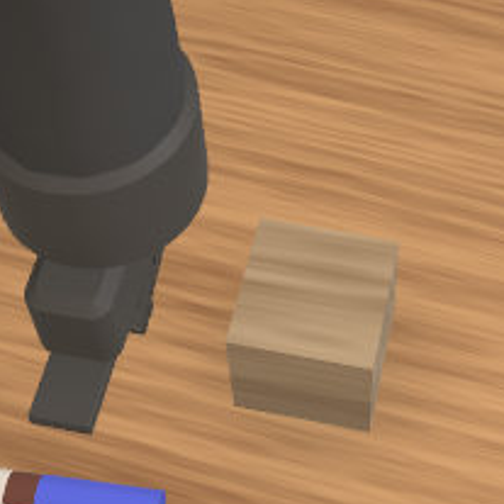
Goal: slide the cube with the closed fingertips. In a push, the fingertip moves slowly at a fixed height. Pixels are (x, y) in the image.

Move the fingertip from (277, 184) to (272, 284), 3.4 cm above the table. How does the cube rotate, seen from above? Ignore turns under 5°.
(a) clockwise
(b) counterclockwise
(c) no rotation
b

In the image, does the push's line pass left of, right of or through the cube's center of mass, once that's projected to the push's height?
Left of it

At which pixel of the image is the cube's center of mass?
(315, 325)

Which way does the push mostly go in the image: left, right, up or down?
down
